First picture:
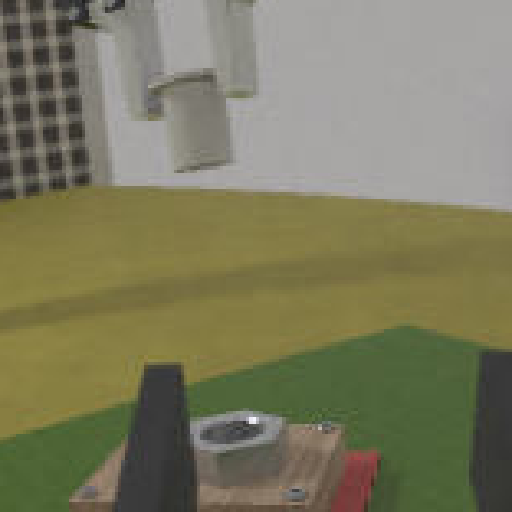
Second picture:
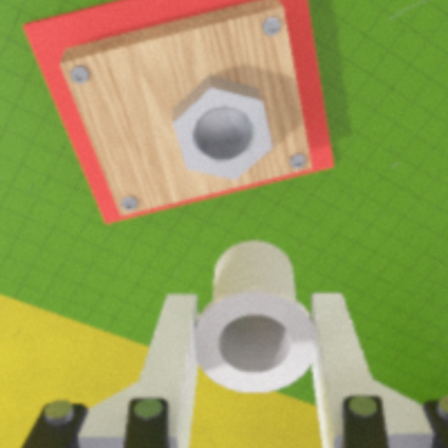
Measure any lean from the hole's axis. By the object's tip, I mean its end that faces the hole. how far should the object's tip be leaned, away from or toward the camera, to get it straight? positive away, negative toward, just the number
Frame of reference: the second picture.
-7°
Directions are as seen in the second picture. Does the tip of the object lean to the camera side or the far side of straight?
It leans to the far side, by 7°.
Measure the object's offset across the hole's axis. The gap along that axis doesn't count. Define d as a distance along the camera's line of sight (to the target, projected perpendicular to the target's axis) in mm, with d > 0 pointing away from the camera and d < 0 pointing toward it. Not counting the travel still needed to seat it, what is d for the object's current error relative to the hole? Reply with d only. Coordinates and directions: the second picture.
-3
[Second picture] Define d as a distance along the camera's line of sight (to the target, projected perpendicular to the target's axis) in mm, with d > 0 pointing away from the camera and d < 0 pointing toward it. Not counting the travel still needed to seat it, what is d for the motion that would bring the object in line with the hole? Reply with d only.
3
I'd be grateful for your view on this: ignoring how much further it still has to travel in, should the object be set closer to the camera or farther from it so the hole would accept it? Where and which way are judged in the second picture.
farther
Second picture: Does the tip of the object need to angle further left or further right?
Further left
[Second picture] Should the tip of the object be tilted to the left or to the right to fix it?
The tip should be tilted to the left.
